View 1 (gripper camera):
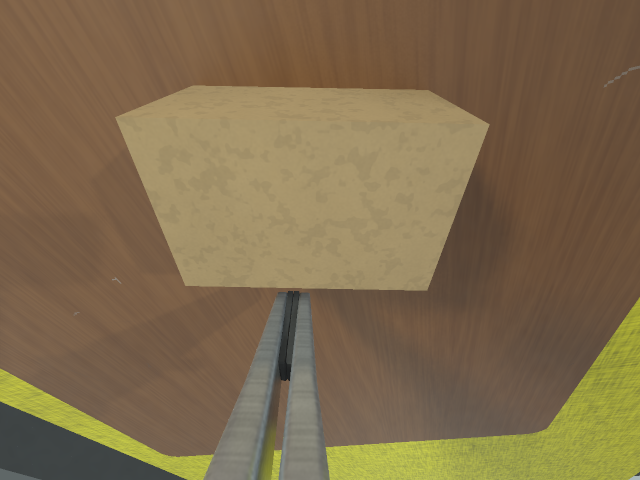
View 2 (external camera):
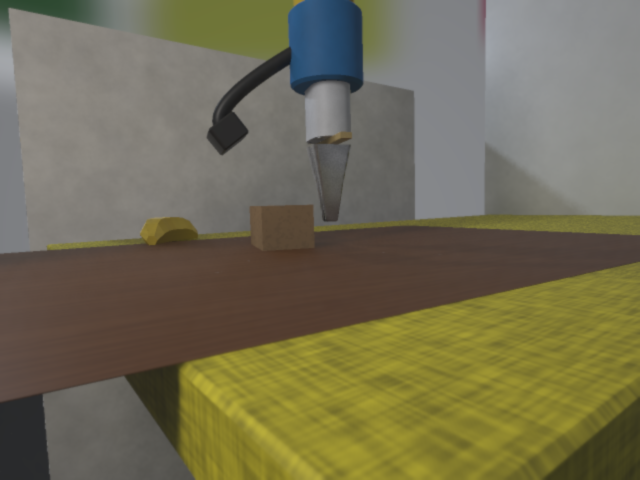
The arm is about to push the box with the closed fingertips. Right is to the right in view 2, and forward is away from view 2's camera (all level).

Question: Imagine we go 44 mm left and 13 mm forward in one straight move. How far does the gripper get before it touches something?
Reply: About 22 mm
